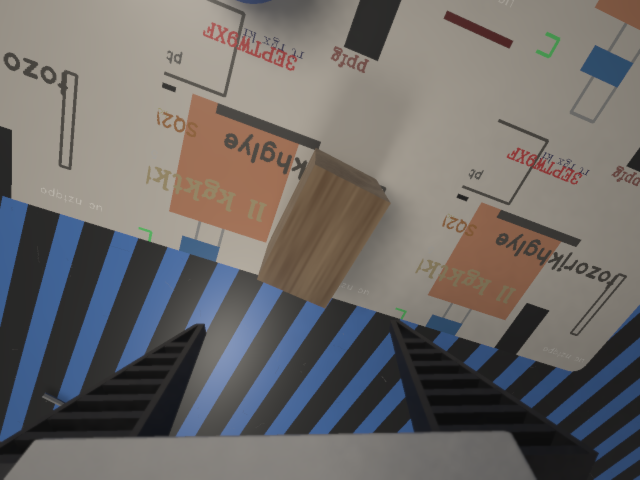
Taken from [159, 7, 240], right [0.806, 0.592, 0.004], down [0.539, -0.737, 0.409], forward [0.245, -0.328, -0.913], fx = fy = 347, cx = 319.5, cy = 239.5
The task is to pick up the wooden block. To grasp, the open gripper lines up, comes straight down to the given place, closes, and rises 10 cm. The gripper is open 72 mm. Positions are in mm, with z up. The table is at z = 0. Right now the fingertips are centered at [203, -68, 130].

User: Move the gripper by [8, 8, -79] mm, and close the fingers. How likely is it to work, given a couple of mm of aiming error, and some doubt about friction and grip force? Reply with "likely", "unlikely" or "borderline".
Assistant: borderline

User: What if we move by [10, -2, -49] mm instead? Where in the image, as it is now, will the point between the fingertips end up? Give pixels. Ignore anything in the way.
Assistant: [315, 278]

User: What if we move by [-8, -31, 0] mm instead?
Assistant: [237, 366]
